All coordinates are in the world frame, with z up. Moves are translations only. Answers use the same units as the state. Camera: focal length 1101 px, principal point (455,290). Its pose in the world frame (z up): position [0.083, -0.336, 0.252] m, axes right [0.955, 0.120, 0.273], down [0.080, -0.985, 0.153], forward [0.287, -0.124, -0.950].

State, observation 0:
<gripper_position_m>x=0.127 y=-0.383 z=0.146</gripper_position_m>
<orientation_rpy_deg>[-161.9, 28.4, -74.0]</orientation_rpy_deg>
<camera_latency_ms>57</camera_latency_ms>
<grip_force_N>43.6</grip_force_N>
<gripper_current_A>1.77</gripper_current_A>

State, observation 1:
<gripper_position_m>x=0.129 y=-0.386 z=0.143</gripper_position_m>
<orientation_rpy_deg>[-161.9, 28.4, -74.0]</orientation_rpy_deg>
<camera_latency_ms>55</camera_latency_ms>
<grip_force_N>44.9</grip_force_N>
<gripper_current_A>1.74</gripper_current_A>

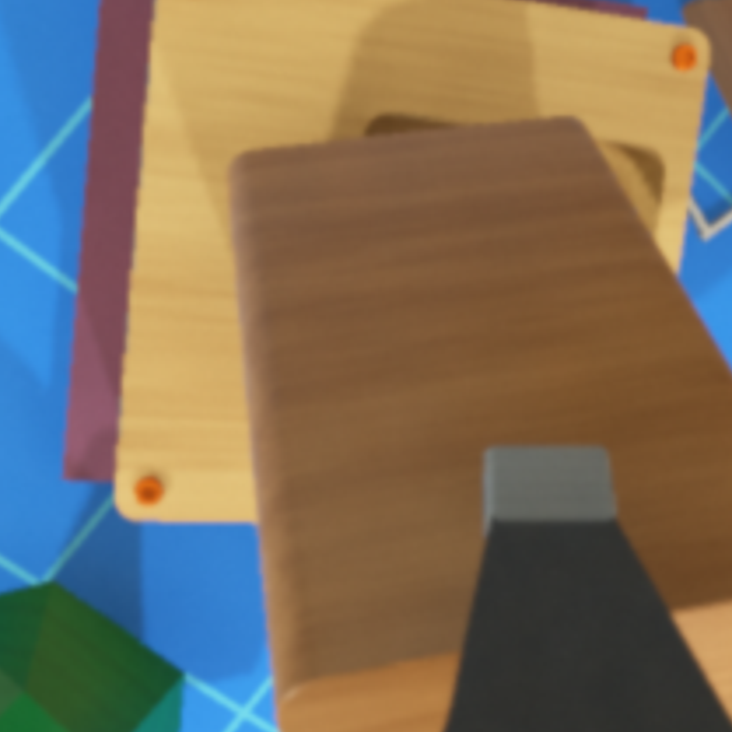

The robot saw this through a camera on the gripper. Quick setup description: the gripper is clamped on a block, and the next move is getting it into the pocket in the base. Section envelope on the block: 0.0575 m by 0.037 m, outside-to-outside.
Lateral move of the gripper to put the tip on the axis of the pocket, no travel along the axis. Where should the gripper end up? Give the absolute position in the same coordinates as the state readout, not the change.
x=0.151 y=-0.386 z=0.143

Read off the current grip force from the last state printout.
44.9 N

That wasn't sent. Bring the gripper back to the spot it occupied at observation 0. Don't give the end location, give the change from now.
x=-0.002 y=0.003 z=0.003
